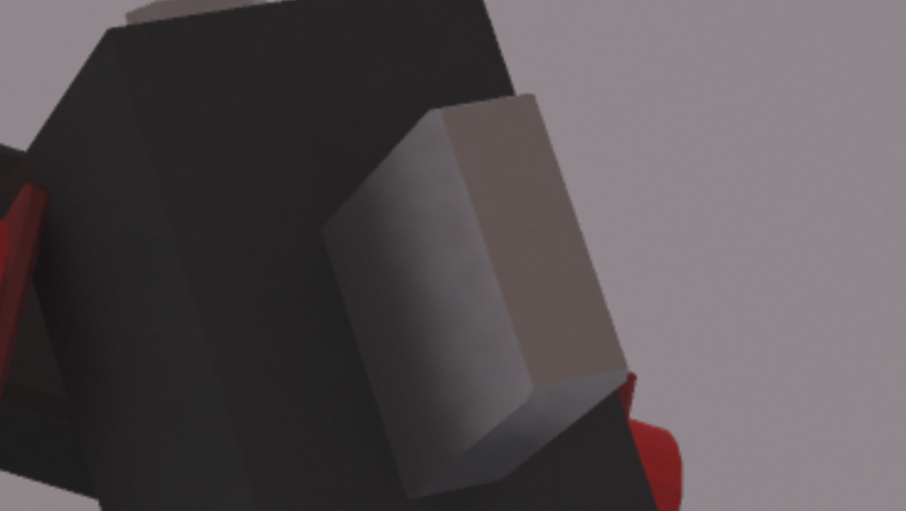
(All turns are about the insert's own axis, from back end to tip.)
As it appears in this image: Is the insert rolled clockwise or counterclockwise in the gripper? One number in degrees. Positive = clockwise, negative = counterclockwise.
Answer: -29.5

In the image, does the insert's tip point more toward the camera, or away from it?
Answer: Toward
